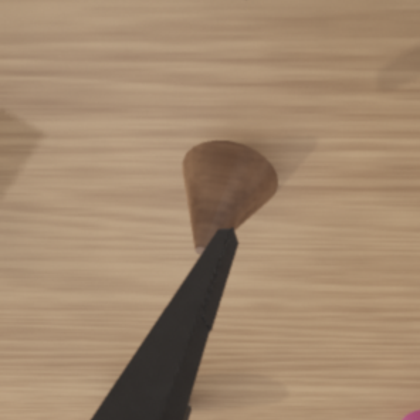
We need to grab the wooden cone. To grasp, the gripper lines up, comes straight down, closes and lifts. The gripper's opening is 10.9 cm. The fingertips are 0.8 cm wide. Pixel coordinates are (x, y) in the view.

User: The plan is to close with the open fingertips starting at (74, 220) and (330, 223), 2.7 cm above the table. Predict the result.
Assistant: It's held firmly, and lifts cleanly.
